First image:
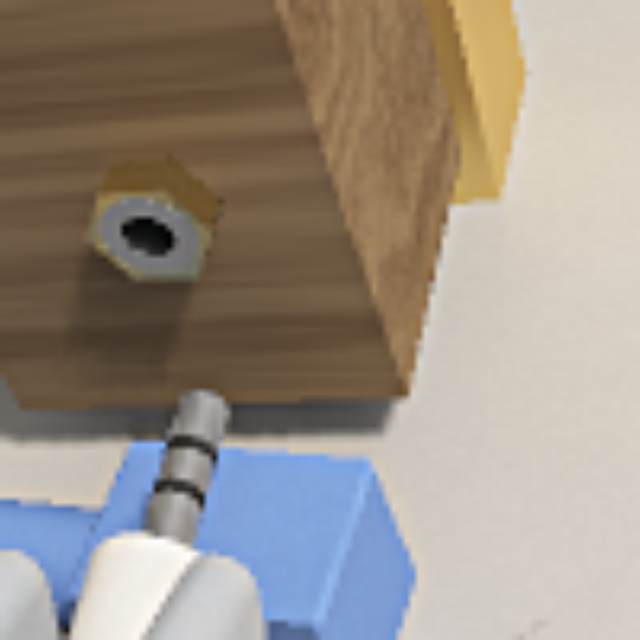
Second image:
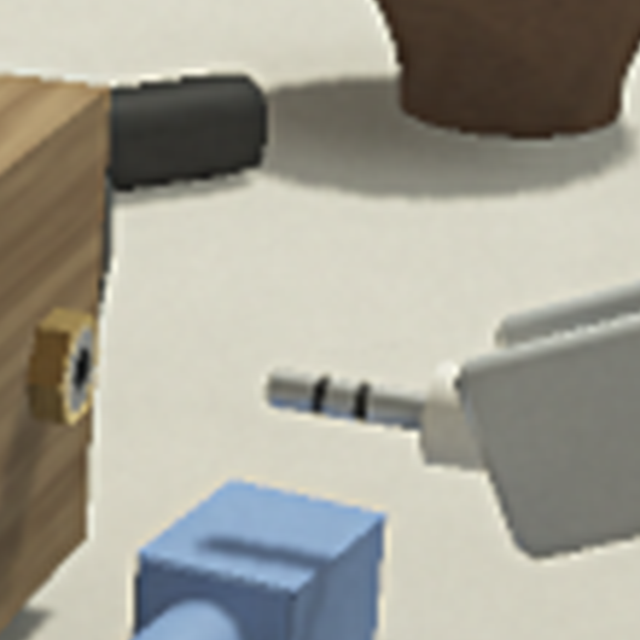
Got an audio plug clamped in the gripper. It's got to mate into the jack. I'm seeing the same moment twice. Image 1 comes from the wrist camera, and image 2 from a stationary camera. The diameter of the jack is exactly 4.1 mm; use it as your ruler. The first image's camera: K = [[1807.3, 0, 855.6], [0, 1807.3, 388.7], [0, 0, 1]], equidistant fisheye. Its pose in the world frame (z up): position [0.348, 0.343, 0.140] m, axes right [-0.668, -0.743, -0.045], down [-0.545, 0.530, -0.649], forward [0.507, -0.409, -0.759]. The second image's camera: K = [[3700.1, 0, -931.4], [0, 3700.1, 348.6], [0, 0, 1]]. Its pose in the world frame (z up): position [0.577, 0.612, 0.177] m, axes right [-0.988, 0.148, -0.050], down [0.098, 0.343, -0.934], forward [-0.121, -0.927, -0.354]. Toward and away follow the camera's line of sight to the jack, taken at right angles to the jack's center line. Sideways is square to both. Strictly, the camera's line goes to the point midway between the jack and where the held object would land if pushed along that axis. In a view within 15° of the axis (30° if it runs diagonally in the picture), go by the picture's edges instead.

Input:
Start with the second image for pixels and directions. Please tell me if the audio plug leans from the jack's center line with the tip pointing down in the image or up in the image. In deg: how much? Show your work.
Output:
Tip at x=269, y=387
10 mm back along its center line: x=386, y=406
If it were straight, that would be at x=386, y=406
The difference has a component of 0.0 px up in the image
At about 11.65 px/mm, that's 0.0 / 11.65 = 0.0 mm
Its tail end leans asin(0.0 / 10) = 0° that way
Answer: 0°
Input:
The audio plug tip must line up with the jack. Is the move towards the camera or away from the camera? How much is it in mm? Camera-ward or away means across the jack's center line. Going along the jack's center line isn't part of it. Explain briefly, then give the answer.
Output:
The second image: tip at x=269, y=387, jack at x=81, y=369
The first image: tip at x=206, y=402, jack at x=148, y=236
Let g be the gap along the axis, d the offset away from the second image's camera, and s the offset downward in the second image
s ≈ -1.1 mm
In the second image it looks 15.9 mm out along the axis: 0.96 g + 0.29 d = 15.9
In the first image it looks 7.4 mm across the axis (right is positive): 0.98 d + 0.19 s = 7.4
Solving: g = 14.2 mm, d = 7.8 mm
Answer: 7.8 mm towards
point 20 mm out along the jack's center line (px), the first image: x=72, y=455
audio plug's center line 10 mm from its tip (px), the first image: x=171, y=524
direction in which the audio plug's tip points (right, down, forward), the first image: [0.00, -0.76, 0.65]
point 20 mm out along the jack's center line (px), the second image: x=312, y=407
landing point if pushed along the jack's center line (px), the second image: x=109, y=361
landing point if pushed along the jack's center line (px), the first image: x=252, y=249
